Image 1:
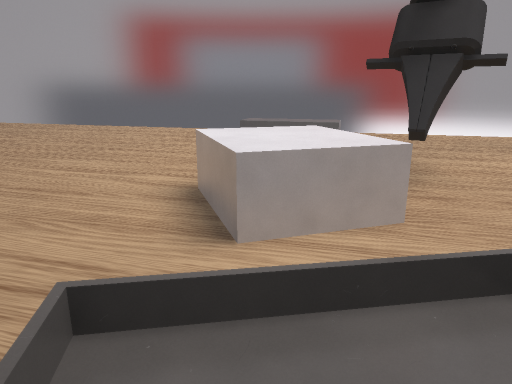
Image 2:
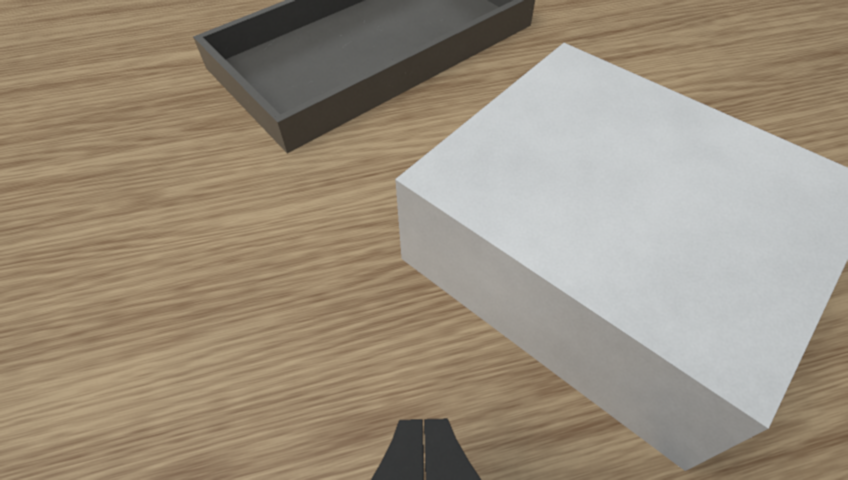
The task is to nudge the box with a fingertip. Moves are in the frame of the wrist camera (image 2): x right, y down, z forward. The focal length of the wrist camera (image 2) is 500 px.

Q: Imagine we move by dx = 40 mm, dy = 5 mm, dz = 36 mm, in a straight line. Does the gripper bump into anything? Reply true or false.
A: false
